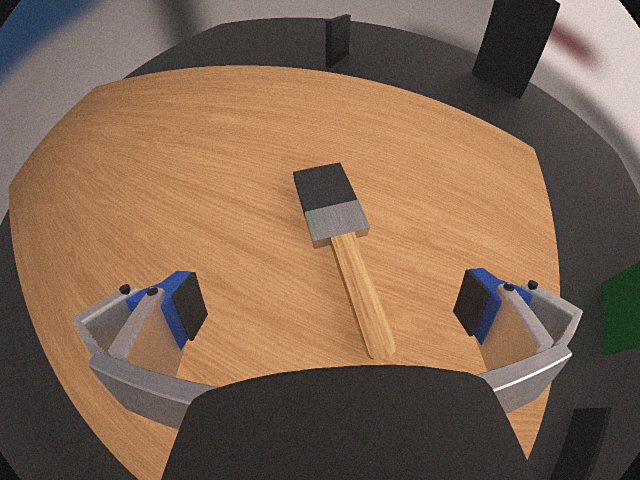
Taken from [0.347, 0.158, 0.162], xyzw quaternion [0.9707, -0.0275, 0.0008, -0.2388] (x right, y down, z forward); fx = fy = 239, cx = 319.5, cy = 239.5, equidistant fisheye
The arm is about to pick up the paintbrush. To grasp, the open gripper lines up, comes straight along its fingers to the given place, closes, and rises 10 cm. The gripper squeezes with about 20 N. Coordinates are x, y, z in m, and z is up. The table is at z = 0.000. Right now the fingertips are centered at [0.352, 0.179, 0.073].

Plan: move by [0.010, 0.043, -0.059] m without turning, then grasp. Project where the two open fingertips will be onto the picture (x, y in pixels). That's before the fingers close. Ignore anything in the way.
[261, 257] and [414, 255]

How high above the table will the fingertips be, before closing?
0.013 m

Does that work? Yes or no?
Yes

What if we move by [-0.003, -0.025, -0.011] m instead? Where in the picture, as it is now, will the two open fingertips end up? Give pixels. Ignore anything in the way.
[202, 353] and [450, 350]

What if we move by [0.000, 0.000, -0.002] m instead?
[204, 295] and [456, 292]

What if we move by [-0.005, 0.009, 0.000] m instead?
[195, 275] and [445, 273]

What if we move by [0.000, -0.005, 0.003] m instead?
[198, 303] and [464, 300]

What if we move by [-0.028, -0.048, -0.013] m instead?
[162, 394] and [402, 412]

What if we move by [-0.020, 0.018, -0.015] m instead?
[187, 267] and [400, 268]

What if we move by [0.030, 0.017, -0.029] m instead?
[282, 276] and [468, 270]

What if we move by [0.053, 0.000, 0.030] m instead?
[334, 261] and [572, 251]
